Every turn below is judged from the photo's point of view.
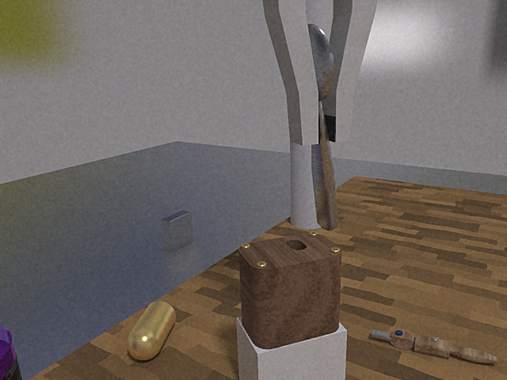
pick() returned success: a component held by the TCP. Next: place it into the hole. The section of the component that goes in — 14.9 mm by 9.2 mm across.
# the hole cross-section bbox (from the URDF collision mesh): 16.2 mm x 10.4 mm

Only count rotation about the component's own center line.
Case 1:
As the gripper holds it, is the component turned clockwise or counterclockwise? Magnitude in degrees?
counterclockwise, 25°
